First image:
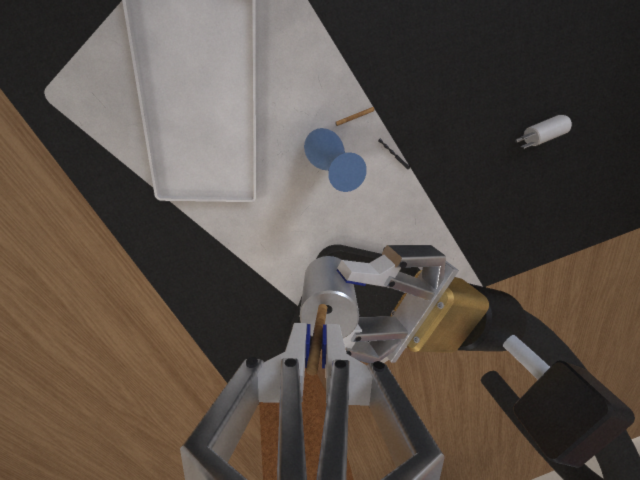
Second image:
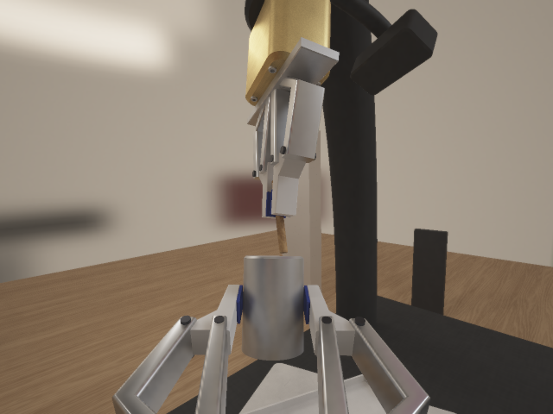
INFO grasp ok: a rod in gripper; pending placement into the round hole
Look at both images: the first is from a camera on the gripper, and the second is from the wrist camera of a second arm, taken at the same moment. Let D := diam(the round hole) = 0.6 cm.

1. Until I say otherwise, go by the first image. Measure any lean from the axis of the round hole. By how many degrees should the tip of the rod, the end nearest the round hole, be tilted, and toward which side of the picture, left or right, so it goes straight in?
6° to the left
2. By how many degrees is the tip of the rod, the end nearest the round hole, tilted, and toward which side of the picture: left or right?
6° to the right
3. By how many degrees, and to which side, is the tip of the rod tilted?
6° to the right
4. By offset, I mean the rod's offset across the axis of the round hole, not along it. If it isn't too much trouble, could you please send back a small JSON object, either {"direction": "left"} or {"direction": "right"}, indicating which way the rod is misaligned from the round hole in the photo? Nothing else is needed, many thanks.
{"direction": "left"}
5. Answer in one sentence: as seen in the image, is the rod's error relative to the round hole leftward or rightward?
Its error is leftward.
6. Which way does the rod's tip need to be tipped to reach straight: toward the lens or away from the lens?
Away from the lens, by 5°.
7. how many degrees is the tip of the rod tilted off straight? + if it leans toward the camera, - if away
+5°
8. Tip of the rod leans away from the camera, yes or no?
No
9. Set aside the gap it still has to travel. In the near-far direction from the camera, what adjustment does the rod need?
Move it farther from the camera.
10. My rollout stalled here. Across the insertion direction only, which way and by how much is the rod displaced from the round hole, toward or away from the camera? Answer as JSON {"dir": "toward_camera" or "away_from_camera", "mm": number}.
{"dir": "toward_camera", "mm": 2.9}
